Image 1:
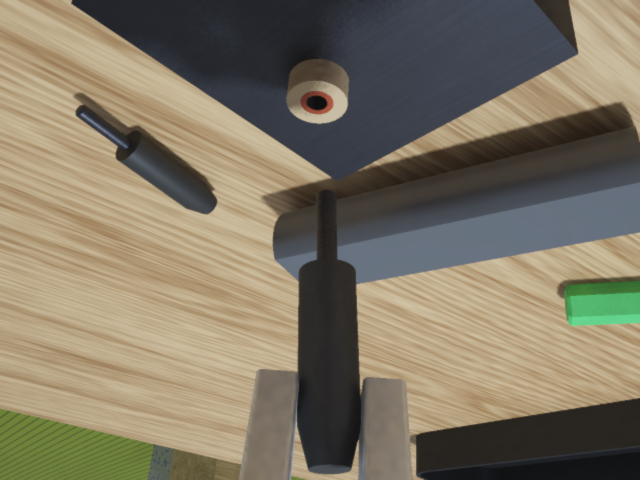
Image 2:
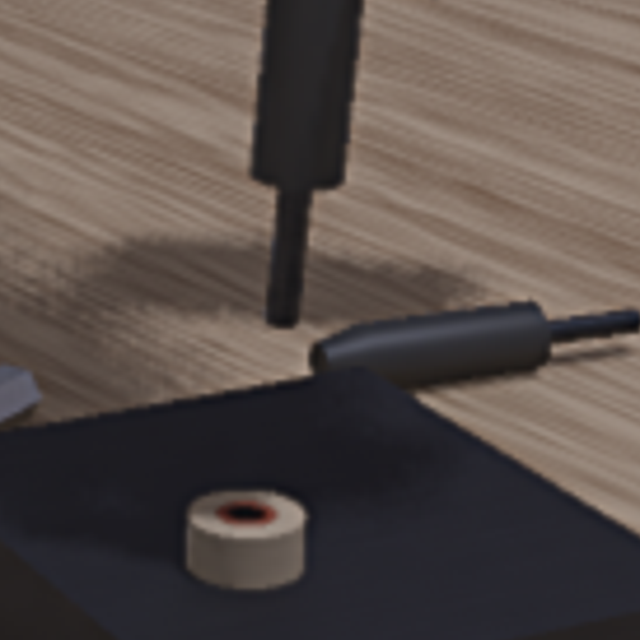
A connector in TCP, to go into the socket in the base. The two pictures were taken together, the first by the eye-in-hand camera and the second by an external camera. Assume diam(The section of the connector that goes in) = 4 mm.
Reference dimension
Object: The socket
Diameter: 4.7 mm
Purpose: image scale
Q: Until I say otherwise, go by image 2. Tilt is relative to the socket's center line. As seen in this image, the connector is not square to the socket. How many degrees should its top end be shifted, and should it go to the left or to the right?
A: 4 degrees, to the left
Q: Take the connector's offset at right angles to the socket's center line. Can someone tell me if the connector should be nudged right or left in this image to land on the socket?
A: It should be nudged left.
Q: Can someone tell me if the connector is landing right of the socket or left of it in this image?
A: It's landing right of it.
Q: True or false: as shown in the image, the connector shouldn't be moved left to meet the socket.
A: False
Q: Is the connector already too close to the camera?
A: Yes
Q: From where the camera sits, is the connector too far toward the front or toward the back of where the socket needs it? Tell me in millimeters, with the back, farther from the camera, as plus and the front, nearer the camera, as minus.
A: -1.0 mm
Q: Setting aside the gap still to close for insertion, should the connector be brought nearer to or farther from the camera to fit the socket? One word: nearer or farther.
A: farther
